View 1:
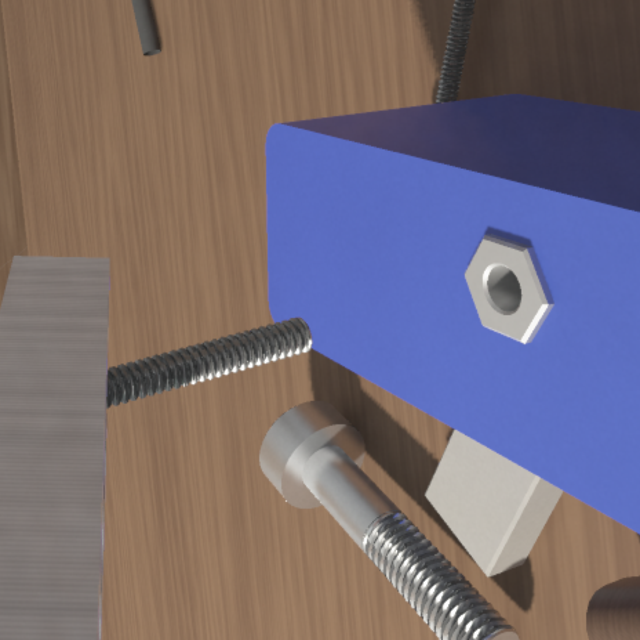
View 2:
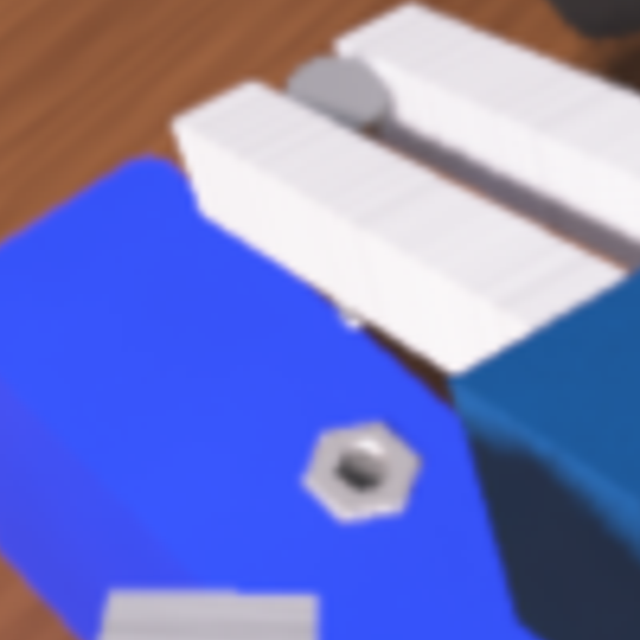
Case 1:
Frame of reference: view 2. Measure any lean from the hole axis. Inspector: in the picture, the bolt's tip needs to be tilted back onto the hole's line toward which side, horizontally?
Left
